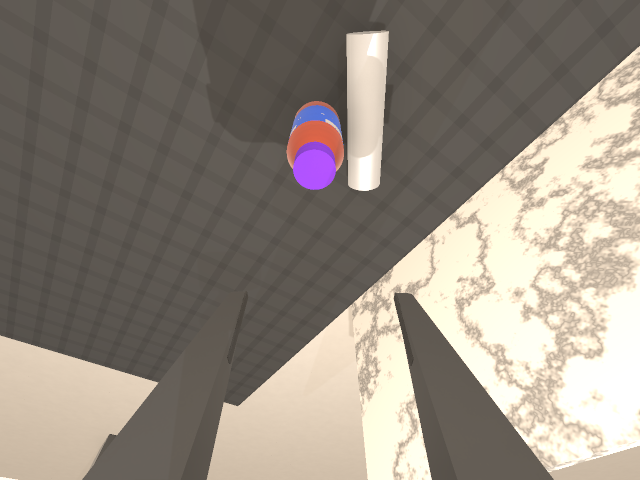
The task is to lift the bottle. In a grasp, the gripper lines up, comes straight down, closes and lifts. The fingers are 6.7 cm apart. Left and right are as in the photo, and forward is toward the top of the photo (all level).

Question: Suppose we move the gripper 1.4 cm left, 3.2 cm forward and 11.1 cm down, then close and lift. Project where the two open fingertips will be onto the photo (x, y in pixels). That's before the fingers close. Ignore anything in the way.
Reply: (252, 141) and (350, 142)

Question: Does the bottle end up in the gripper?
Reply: No.

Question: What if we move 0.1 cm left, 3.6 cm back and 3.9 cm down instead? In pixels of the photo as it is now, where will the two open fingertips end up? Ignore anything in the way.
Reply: (267, 286) and (373, 287)

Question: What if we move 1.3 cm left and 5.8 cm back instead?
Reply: (240, 364) and (356, 365)

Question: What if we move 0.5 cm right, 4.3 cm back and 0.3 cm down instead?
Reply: (269, 344) and (391, 345)

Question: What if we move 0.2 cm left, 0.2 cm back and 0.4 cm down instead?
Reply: (246, 290) and (388, 291)
